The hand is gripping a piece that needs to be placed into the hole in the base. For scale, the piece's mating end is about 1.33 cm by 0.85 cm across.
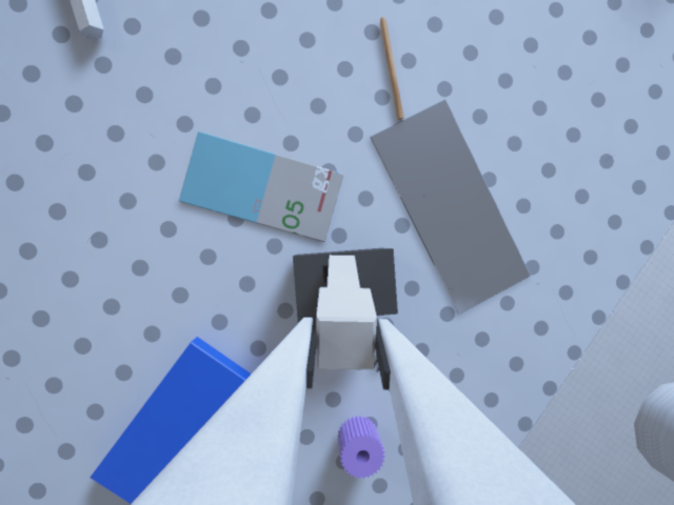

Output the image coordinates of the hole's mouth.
[336, 273]
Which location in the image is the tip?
[341, 263]
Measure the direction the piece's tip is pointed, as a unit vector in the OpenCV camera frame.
[0.00, -0.28, 0.96]
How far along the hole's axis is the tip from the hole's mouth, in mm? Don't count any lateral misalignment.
Hard to tell from nearly end-on: probably 0 to 6 mm. A side view would help.
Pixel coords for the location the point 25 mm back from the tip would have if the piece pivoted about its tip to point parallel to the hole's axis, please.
[346, 265]
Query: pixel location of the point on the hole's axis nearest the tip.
[336, 274]
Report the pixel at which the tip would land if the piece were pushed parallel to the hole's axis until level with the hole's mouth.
[341, 263]
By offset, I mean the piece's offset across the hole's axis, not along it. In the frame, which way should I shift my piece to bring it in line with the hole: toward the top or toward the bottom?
bottom
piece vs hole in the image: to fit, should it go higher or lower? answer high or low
low
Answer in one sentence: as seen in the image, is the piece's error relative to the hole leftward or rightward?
Its error is rightward.
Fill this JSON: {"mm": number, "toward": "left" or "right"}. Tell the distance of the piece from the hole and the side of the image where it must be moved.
{"mm": 2.8, "toward": "left"}
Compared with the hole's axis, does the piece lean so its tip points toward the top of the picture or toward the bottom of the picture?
up
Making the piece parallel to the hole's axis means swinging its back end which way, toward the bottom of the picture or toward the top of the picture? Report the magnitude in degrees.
15° up
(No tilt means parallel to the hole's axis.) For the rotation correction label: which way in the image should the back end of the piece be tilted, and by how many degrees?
Right, 4°
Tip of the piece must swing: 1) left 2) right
1
